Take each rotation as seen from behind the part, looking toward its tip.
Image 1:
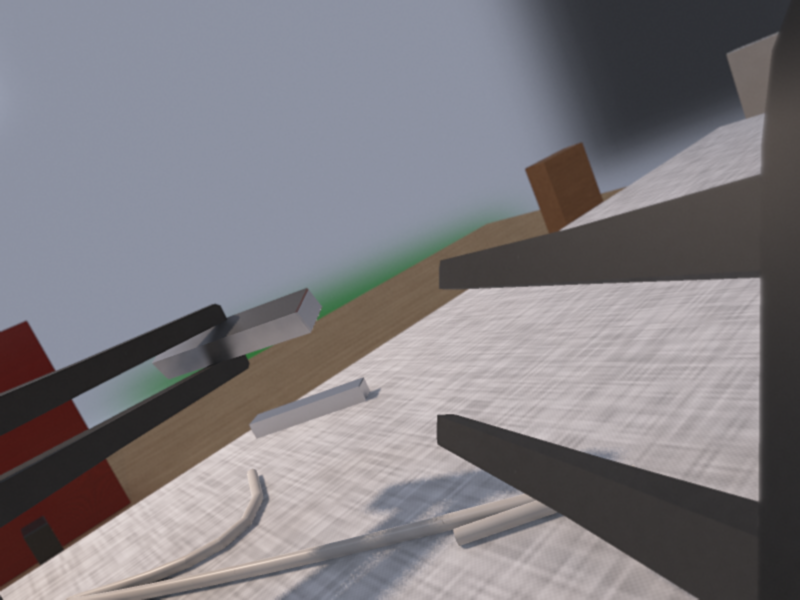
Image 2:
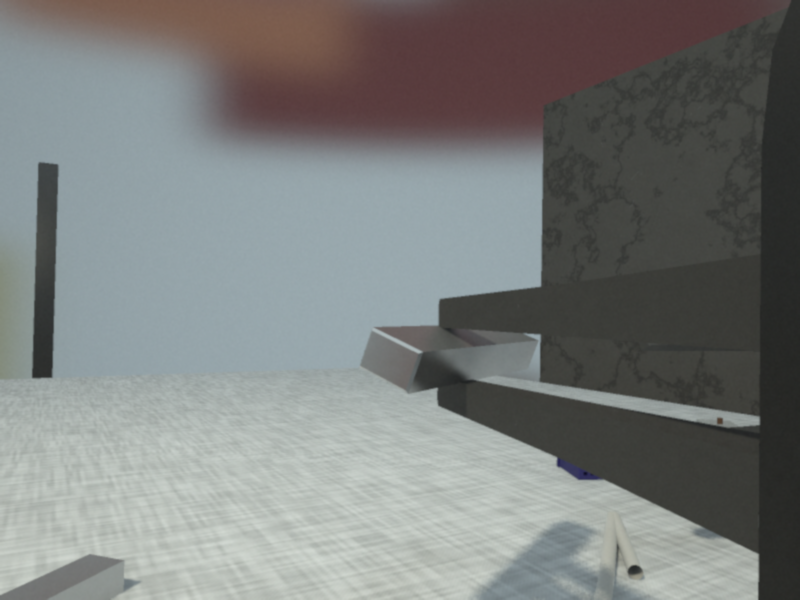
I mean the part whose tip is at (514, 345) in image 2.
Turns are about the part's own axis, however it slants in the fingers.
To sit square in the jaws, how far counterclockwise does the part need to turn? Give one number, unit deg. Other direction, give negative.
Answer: 21

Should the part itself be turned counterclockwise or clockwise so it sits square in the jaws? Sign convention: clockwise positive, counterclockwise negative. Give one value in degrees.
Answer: -21
